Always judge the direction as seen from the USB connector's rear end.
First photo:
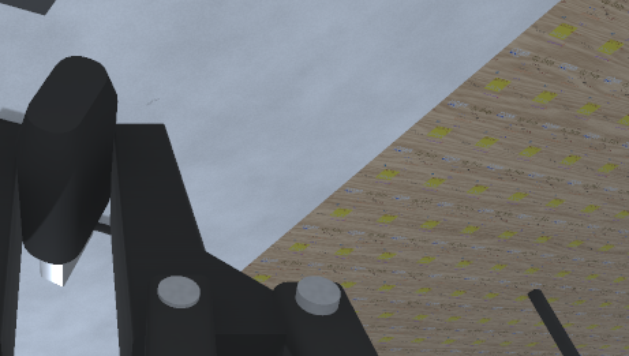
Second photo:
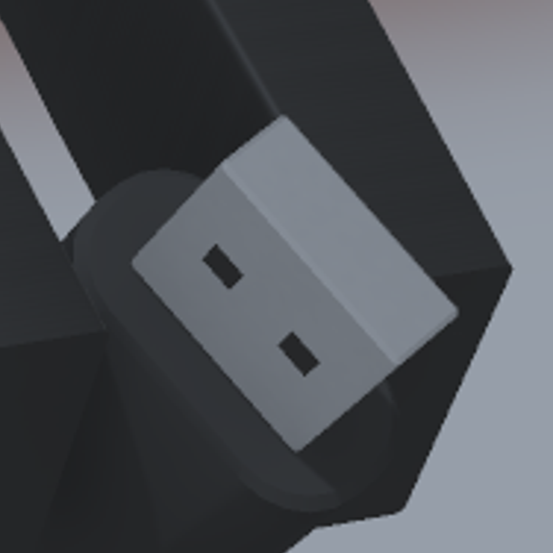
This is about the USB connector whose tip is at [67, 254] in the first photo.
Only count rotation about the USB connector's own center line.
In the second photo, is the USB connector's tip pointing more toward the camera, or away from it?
toward

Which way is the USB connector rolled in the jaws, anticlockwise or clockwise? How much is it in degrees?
27° clockwise
